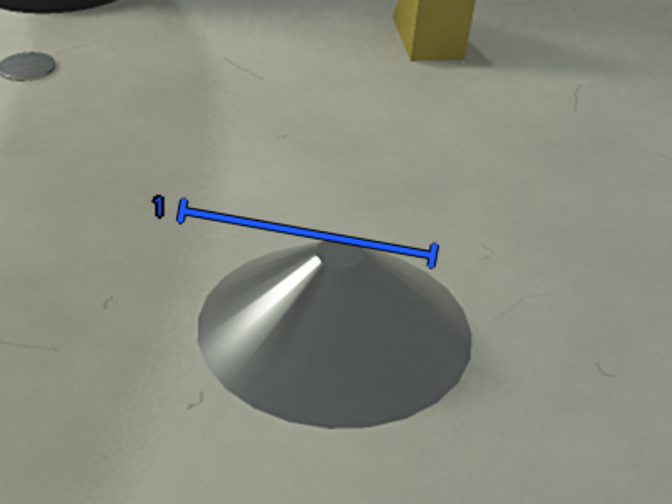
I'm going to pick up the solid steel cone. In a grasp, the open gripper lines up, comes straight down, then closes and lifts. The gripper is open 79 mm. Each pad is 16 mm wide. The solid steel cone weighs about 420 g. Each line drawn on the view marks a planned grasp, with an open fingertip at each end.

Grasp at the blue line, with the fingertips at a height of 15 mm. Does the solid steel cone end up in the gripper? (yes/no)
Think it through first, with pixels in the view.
Open fingertips: [182, 210] and [432, 255]
Way in: clear.
The fingers overlap it by 6 mm from their tips.
They meet a corner or a slope.
That's too steep for friction to hold.
Answer: no
